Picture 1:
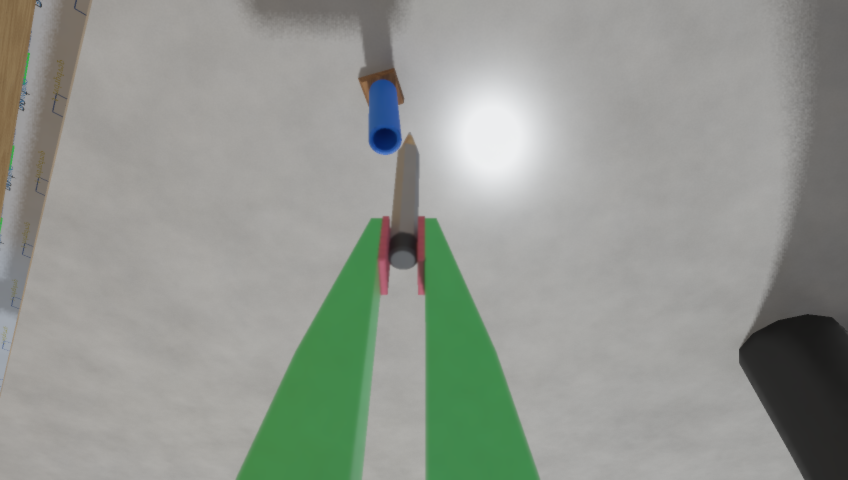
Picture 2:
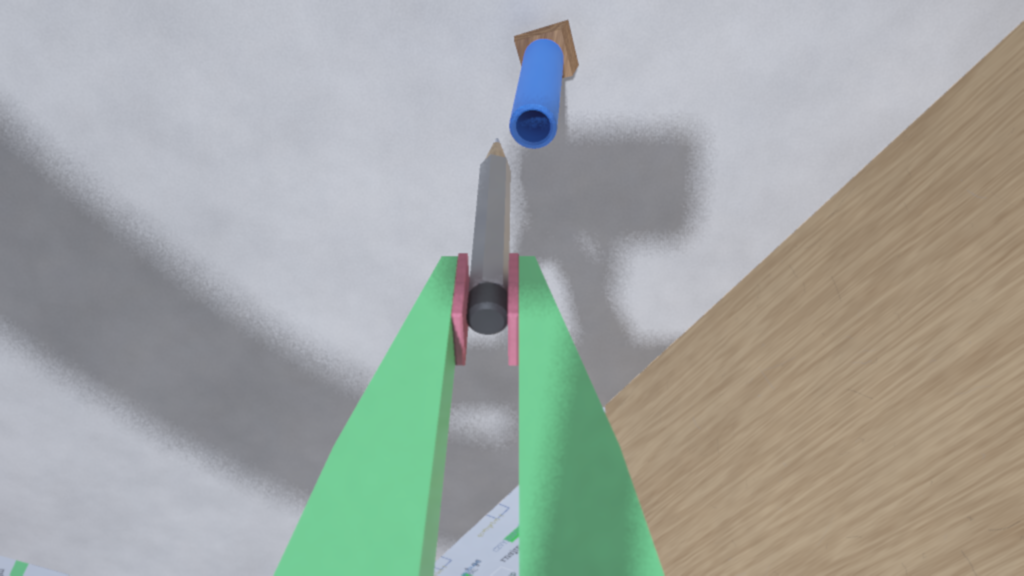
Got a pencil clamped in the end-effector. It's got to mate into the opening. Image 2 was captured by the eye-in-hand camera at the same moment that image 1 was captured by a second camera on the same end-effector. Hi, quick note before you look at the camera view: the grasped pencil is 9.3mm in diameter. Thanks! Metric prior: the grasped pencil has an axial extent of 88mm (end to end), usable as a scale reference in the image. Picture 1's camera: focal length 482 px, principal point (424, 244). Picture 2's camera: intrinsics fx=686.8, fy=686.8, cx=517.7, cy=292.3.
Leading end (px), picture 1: (409, 132)
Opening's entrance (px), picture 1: (385, 140)
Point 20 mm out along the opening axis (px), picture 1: (386, 161)
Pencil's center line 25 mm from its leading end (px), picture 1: (408, 159)
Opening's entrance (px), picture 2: (533, 127)
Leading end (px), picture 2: (497, 139)
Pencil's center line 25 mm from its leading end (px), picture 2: (495, 177)
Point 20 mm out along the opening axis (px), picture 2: (528, 157)
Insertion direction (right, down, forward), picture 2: [0.08, -0.63, 0.77]
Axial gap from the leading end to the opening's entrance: 1.4 mm
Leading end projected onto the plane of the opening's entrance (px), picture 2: (497, 137)
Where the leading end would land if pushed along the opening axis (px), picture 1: (409, 131)
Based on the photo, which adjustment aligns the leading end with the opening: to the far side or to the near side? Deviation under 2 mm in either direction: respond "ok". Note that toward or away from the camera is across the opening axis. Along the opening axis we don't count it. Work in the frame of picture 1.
Far side
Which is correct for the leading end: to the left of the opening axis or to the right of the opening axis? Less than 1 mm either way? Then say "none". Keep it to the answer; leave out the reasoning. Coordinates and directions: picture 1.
Right
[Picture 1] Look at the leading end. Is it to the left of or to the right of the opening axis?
Right
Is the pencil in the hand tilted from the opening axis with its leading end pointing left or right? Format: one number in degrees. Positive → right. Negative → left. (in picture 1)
5
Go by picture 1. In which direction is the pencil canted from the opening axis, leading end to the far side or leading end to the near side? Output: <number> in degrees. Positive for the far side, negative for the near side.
0
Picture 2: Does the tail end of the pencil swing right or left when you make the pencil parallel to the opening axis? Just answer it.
Left
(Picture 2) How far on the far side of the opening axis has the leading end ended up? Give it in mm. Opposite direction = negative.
5.8
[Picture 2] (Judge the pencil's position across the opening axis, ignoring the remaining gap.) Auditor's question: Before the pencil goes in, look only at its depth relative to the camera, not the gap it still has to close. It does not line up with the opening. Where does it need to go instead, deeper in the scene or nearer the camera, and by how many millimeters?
Nearer the camera, 5.8 mm
